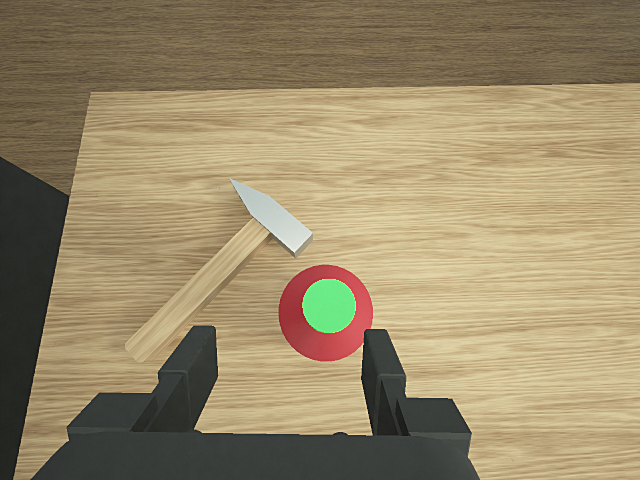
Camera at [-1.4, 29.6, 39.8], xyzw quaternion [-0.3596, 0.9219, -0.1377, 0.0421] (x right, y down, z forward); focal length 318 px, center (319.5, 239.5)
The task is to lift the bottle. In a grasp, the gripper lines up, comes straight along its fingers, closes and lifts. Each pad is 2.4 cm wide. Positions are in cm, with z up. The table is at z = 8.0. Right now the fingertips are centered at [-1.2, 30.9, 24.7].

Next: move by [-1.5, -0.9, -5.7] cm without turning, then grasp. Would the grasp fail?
Yes

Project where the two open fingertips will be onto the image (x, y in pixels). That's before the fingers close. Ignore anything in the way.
[271, 353] and [376, 355]

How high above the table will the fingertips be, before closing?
10.9 cm
